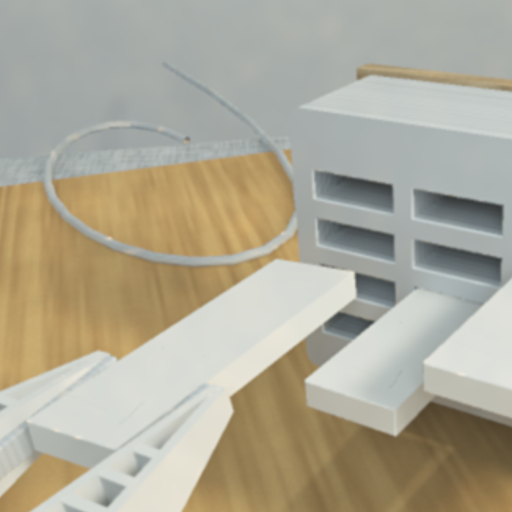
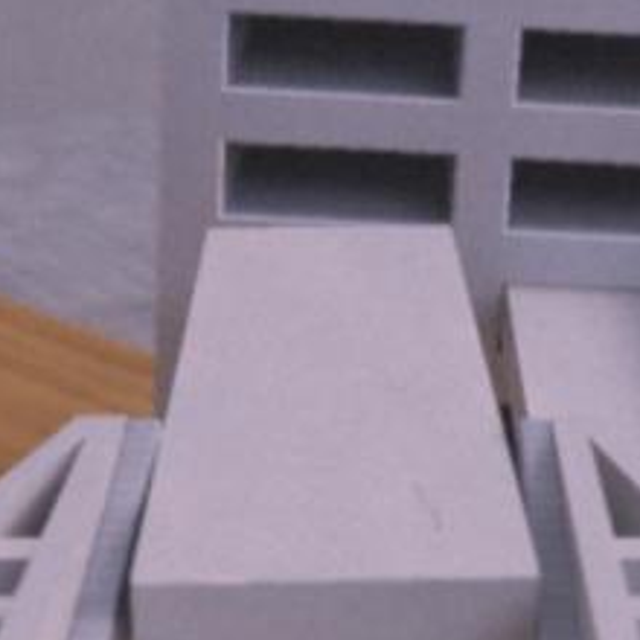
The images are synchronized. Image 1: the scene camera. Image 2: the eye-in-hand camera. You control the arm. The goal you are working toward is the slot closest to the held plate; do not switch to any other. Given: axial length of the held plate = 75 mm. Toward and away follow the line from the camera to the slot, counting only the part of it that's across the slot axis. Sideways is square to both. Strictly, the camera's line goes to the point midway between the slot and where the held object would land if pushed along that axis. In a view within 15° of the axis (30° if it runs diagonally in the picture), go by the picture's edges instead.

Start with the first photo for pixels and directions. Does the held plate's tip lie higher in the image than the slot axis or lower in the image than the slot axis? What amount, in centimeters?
lower, 0.21 cm
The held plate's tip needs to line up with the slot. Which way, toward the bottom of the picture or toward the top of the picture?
up
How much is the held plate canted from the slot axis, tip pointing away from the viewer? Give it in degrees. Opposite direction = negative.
2
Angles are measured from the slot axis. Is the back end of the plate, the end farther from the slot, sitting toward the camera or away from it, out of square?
Toward the camera
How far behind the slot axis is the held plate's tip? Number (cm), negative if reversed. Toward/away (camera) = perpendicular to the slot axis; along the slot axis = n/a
0.18
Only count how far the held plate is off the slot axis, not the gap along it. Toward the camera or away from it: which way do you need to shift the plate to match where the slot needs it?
Toward
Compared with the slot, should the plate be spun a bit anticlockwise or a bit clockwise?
clockwise
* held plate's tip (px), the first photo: [316, 277]
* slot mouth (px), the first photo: [354, 240]
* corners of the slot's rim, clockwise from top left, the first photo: [316, 218], [393, 235], [393, 262], [317, 245]
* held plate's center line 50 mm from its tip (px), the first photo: [170, 380]
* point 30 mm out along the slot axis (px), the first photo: [278, 291]
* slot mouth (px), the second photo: [338, 185]
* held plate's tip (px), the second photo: [329, 260]
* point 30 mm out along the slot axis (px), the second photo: [326, 275]
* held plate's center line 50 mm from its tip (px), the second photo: [333, 463]
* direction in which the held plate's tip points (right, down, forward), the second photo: [-0.04, -0.26, 0.96]
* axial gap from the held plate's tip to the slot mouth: 1.62 cm
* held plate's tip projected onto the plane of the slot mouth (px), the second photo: [335, 213]
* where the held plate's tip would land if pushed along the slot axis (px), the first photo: [354, 250]
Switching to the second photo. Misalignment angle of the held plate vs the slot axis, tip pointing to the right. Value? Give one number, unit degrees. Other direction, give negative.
-2
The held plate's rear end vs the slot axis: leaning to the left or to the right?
right
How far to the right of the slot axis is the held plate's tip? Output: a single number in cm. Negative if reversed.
-0.02
